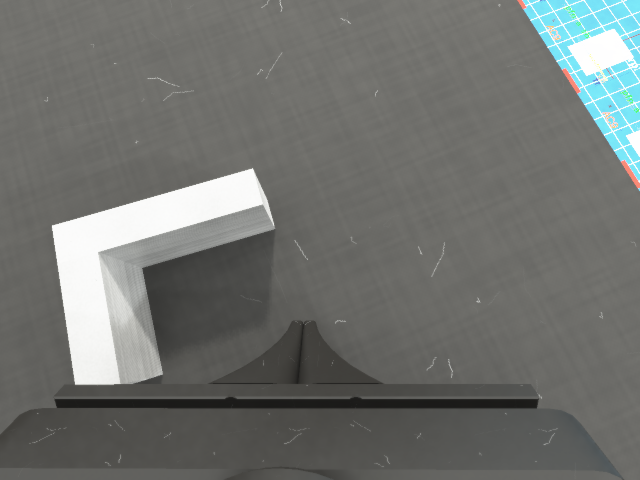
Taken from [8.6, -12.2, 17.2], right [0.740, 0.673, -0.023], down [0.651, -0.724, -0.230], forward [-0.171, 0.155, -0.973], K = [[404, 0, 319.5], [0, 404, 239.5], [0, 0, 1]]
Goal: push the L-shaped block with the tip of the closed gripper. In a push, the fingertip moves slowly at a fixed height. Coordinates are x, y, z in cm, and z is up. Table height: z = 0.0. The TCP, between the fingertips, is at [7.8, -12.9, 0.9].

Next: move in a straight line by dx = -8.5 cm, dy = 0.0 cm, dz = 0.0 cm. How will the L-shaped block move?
It slides, and turns counterclockwise by about 35° (seen from above).

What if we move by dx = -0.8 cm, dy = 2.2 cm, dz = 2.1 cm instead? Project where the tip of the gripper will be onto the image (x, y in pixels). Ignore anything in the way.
[326, 273]

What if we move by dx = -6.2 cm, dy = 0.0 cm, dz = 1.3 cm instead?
[184, 224]

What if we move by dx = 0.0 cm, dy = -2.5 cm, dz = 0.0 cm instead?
[260, 384]
